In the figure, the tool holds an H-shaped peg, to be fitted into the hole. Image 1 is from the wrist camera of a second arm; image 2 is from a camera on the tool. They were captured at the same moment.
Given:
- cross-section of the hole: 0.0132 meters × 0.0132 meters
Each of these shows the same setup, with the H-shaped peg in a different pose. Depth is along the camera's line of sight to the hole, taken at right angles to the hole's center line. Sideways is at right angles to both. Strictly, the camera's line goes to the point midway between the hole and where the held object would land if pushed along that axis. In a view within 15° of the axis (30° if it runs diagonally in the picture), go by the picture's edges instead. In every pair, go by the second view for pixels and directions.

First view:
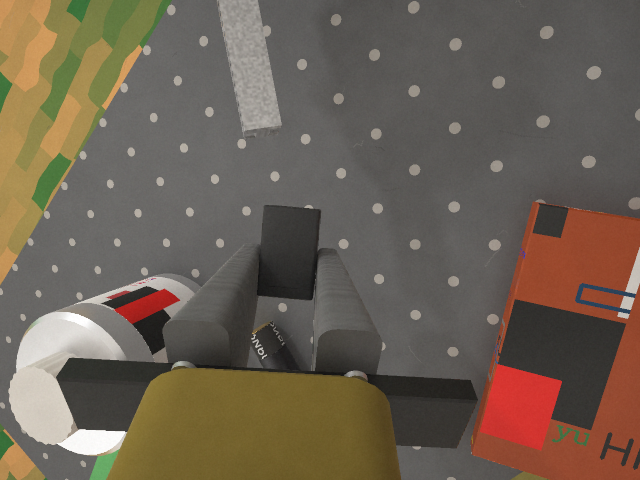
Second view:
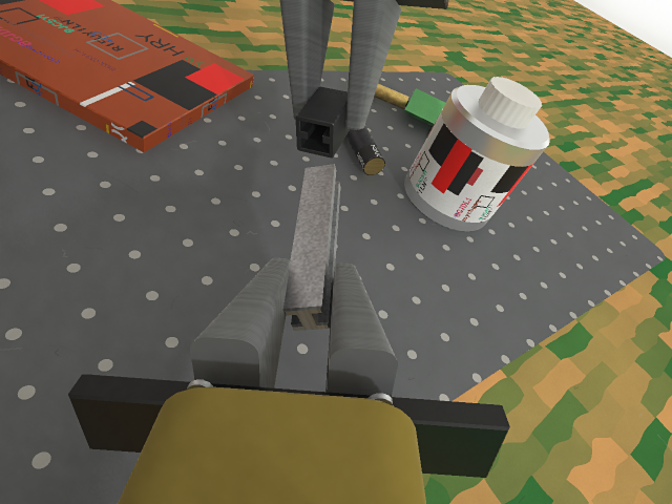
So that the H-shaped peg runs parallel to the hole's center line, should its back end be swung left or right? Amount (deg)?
Left, 14 deg
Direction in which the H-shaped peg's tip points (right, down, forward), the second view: [0.05, -0.75, 0.66]

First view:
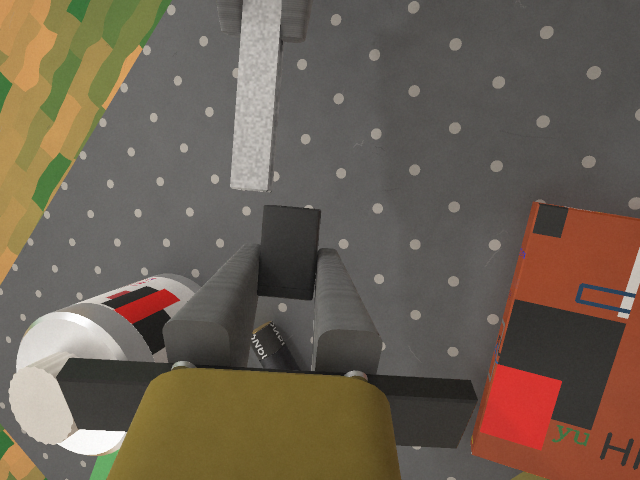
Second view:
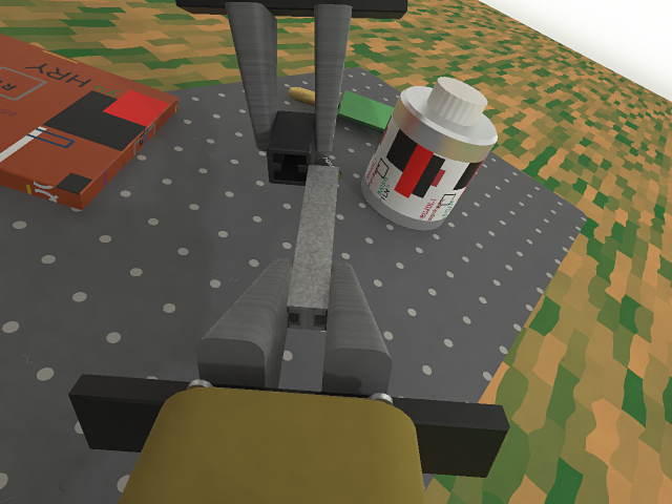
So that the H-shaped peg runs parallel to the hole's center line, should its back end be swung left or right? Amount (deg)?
0 deg
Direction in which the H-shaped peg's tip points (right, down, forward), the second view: [0.05, -0.75, 0.66]

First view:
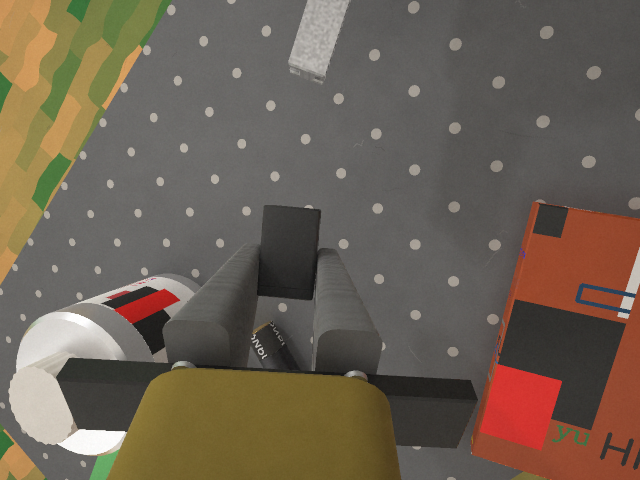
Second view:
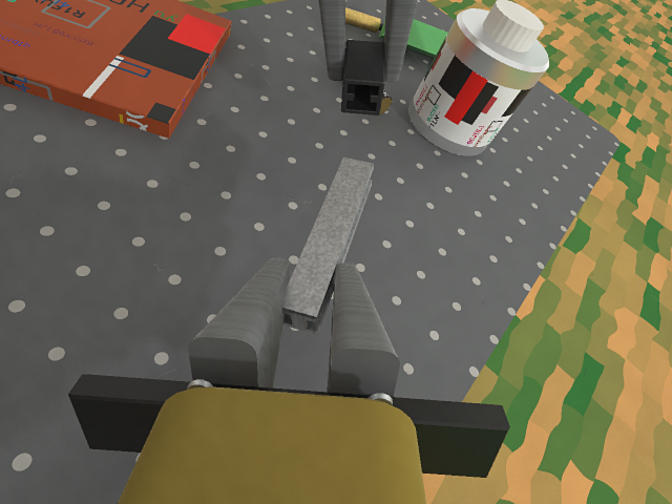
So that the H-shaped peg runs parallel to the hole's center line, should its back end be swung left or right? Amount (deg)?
Right, 14 deg
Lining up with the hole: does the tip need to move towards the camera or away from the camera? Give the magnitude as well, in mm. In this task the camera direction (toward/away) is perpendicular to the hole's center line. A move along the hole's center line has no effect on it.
Away, 0.1 mm
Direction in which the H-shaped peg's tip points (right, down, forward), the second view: [0.30, -0.78, 0.55]

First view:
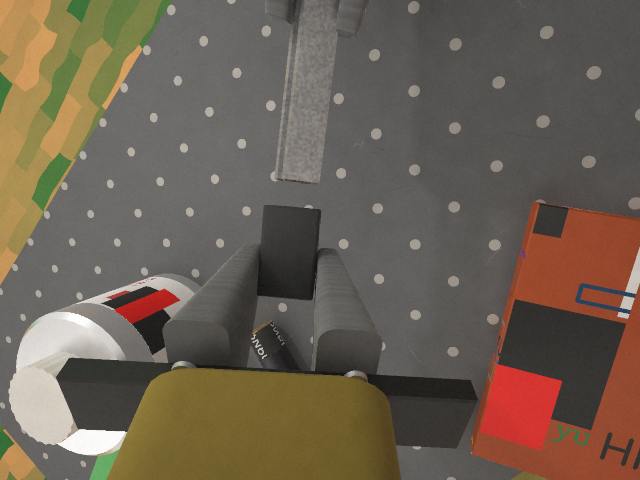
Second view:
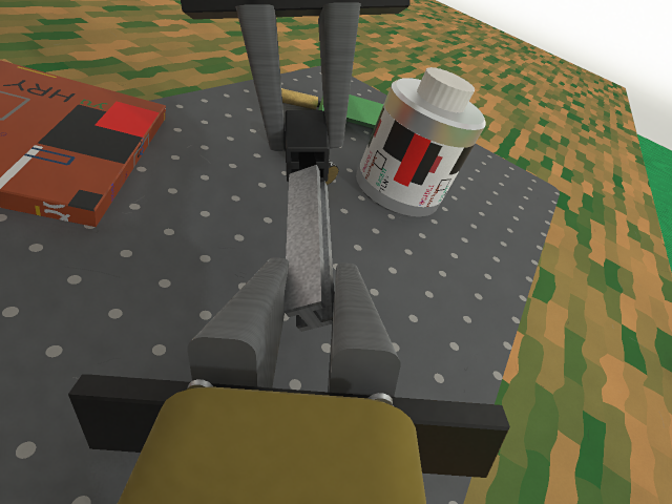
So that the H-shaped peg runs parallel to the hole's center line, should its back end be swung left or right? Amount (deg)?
Right, 2 deg
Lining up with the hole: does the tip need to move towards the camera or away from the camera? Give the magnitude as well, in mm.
Towards, 0.8 mm
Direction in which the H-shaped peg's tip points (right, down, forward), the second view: [-0.05, -0.73, 0.69]
